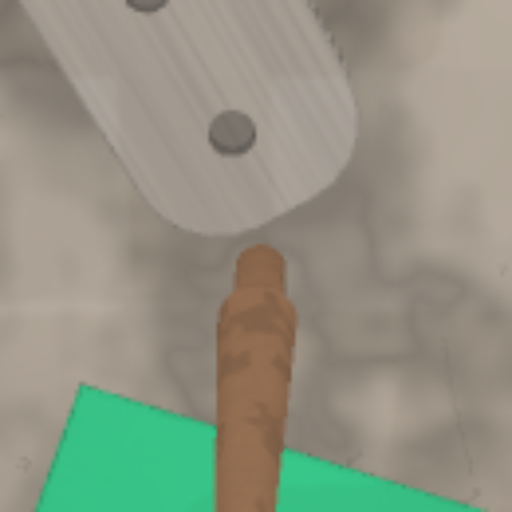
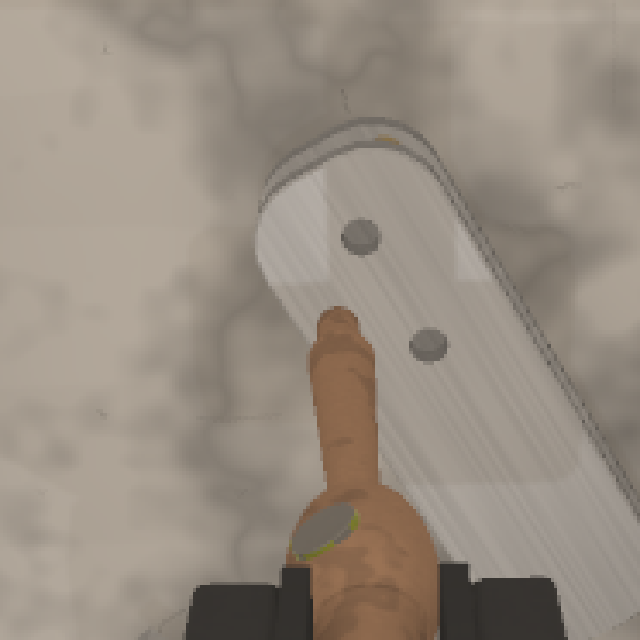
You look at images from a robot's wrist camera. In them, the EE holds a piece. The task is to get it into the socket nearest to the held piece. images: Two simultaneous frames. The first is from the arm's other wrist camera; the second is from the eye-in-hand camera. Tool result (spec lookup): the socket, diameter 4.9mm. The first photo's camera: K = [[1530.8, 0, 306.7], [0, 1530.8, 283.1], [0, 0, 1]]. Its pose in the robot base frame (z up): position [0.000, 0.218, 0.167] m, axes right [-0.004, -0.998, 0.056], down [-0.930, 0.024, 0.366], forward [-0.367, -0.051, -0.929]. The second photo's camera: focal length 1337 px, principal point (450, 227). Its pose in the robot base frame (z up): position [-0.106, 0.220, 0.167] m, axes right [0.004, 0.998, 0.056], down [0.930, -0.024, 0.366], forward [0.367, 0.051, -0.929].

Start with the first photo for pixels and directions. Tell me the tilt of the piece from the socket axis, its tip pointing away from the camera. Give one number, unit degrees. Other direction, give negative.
-6
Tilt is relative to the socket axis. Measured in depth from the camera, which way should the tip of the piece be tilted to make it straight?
Away from the camera
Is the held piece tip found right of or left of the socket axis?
Right
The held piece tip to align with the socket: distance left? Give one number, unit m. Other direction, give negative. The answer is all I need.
0.0019
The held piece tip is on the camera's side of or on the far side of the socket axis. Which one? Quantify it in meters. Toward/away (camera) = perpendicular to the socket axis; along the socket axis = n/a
Far side, 0.0030 m
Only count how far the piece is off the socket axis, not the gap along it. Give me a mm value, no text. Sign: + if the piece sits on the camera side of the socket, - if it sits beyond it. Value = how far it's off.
-3.0
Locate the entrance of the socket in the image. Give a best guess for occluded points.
(232, 133)
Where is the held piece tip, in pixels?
(261, 266)
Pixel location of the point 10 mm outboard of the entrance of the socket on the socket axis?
(233, 162)
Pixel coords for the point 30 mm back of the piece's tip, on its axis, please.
(248, 462)
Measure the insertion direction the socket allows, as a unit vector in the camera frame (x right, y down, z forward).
[-0.06, -0.37, 0.93]
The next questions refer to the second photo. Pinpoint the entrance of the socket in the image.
(361, 237)
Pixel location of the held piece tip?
(338, 326)
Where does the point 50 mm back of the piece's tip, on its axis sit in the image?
(363, 586)
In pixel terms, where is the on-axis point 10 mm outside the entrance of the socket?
(360, 269)
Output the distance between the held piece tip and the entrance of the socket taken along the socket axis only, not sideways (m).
0.0311 m
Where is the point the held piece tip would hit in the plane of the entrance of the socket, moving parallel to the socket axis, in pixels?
(343, 216)
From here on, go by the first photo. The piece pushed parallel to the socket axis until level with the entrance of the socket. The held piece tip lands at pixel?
(252, 160)
